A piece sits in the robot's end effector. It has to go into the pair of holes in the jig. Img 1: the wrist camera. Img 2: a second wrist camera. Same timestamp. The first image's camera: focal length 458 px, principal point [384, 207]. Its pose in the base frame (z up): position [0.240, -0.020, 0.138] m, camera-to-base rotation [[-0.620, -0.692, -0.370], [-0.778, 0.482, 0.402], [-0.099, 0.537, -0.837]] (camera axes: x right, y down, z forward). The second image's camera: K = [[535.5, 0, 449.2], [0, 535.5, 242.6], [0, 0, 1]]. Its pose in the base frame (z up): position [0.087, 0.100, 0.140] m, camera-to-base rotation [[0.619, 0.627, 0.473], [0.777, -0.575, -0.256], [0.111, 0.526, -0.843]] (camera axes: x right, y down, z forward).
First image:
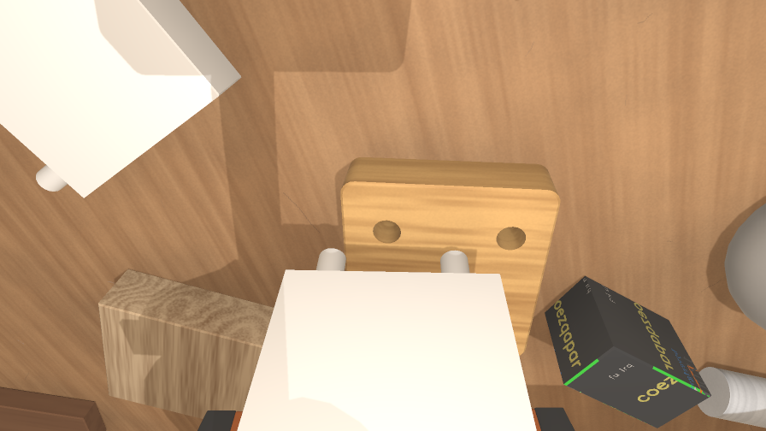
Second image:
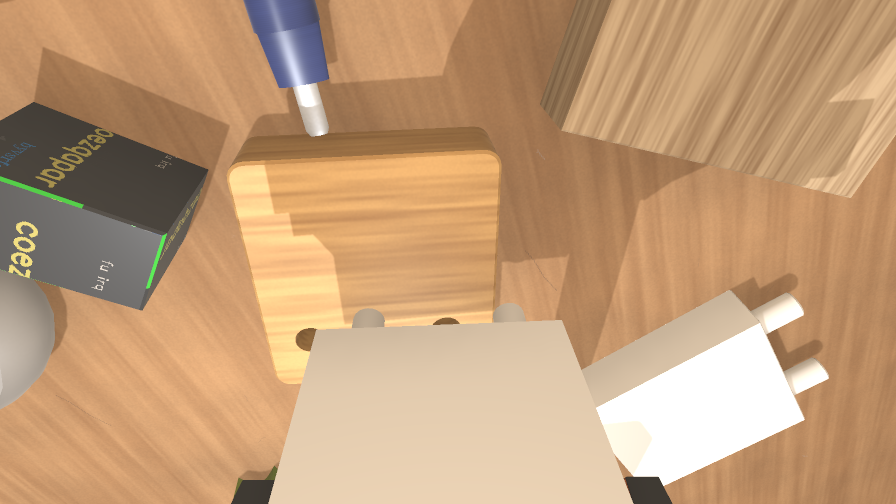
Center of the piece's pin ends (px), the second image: [438, 317]
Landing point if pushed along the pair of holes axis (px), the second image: [437, 309]
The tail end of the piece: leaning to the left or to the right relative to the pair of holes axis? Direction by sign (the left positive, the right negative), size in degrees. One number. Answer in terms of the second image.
+3
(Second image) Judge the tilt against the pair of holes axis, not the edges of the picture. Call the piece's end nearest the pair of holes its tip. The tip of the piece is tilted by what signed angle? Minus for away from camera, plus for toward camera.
-4°
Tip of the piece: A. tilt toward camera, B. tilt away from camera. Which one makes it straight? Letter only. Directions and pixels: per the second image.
A
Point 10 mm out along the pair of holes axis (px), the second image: [379, 358]
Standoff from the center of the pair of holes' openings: 3.6 mm
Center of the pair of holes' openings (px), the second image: [379, 334]
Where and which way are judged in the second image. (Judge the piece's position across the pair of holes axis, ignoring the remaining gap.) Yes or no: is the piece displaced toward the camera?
Yes
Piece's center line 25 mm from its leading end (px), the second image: [442, 377]
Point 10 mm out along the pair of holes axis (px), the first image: [448, 254]
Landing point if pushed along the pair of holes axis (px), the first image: [393, 251]
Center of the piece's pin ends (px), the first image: [393, 258]
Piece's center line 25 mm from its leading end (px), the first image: [391, 318]
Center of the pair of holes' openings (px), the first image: [448, 235]
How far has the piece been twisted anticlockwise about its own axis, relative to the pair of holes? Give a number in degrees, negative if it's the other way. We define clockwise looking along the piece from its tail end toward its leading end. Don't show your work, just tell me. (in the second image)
0
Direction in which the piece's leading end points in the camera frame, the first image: [0.04, -0.59, 0.80]
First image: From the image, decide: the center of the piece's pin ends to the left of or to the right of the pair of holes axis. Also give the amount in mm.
17.5 mm left
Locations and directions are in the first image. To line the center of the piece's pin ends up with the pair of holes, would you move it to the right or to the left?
Right
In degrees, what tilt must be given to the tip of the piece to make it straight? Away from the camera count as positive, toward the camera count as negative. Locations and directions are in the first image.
+4°
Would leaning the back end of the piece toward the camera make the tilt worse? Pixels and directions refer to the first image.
No
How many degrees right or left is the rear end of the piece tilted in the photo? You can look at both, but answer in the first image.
4° right.
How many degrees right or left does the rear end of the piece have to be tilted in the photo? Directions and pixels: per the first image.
4° left.
